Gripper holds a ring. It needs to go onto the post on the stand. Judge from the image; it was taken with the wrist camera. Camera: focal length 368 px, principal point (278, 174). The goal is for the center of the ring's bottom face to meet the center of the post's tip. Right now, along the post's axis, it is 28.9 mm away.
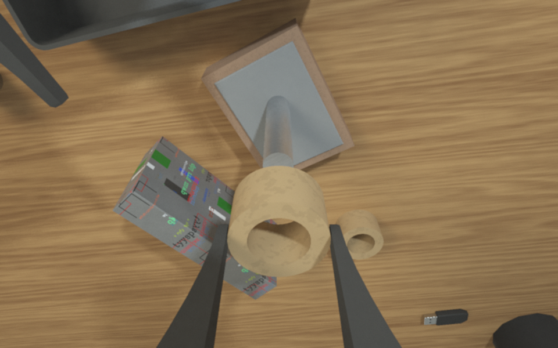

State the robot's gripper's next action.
It's lined up and straight, so slide it straight on.
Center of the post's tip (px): (278, 165)
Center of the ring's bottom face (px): (278, 203)
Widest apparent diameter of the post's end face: 31 px
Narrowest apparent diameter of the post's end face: 26 px
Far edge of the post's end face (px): (278, 178)
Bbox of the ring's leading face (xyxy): [233, 165, 323, 236]
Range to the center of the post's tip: 16.9 cm
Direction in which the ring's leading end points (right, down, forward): [0.00, -0.56, 0.83]
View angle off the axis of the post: 33 degrees
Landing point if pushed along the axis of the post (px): (278, 163)
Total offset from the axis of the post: 1 mm
